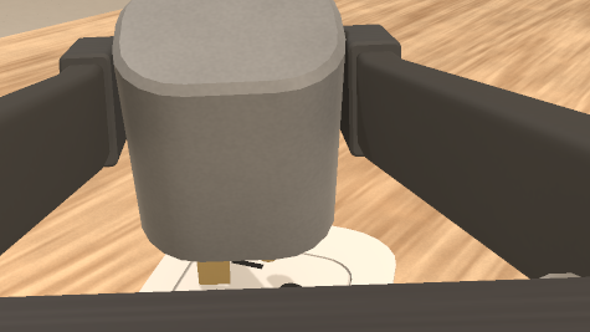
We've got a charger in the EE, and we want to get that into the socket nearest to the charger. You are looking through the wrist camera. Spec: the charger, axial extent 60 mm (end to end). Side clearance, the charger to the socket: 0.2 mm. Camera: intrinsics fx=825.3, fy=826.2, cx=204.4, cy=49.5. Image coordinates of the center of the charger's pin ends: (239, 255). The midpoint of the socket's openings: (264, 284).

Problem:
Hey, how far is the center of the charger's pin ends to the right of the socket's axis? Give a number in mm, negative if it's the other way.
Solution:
-5
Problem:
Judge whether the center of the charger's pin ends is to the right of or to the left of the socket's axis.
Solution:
left
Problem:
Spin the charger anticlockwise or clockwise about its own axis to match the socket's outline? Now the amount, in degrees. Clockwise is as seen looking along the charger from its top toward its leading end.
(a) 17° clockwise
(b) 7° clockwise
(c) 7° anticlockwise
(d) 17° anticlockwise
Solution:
a
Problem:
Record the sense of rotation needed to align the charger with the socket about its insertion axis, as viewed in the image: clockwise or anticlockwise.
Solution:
clockwise
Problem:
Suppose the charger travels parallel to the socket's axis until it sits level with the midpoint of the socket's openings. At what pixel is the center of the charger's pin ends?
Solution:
(238, 270)
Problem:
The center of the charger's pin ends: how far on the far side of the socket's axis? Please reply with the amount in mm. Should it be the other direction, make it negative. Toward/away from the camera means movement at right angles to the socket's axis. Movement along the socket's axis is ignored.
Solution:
4
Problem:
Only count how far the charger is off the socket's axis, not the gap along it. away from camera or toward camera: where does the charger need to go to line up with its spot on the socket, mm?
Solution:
toward camera, 4 mm
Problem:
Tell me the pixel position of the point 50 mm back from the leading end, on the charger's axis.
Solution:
(230, 74)
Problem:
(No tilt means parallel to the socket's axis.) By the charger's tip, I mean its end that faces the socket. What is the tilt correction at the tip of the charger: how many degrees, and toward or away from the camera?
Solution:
24° toward the camera
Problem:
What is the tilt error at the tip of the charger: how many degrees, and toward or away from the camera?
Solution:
24° away from the camera
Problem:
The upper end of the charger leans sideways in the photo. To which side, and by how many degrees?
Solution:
Left, 4°
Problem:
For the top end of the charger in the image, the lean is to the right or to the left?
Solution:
left
